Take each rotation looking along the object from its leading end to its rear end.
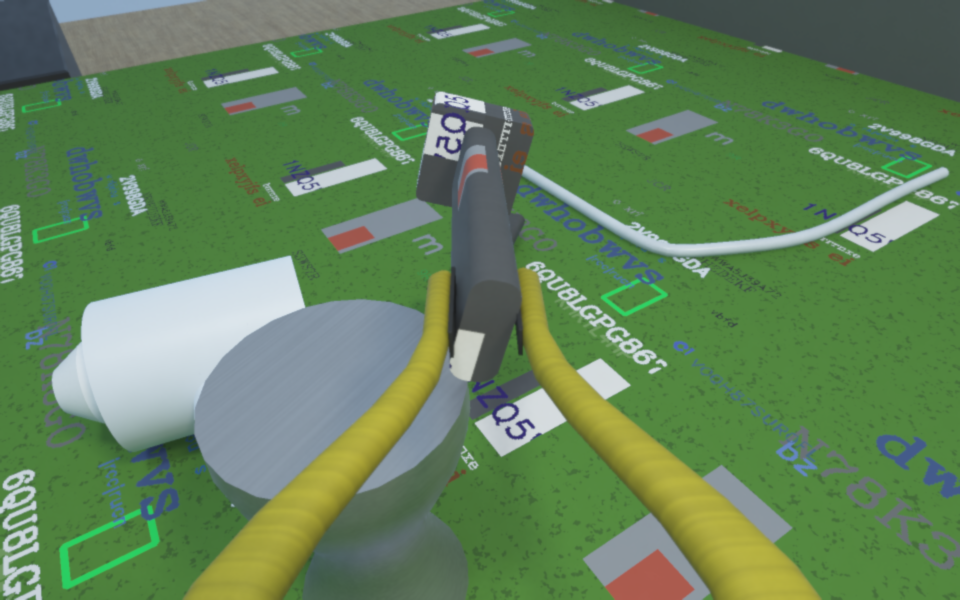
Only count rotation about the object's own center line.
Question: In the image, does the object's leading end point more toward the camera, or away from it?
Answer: Away
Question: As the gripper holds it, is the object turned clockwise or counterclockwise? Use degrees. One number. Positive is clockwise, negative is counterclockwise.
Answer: -16
